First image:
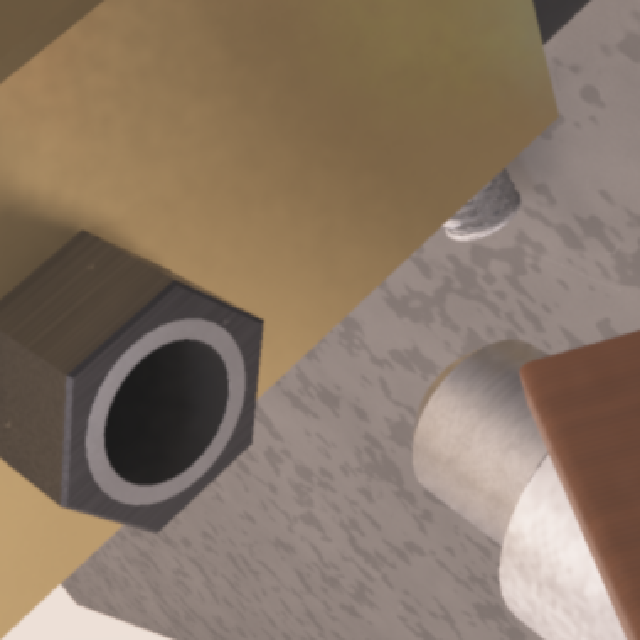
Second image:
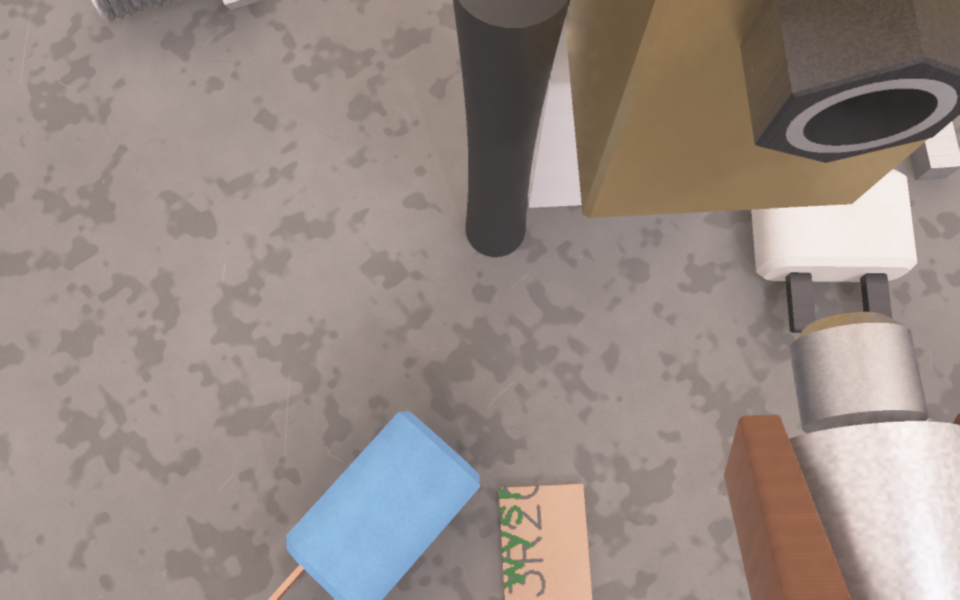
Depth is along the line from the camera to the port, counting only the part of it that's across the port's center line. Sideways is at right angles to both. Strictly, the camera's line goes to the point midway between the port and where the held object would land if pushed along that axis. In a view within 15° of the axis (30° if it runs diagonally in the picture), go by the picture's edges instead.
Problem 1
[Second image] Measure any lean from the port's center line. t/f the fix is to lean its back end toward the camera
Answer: false
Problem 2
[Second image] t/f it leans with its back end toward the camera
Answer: true
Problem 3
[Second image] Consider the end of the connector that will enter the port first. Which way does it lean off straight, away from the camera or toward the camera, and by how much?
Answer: Away from the camera, 6°
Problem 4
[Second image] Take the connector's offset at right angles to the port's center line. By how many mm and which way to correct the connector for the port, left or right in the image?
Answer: 6.1 mm right
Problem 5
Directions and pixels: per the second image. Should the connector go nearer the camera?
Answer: Yes
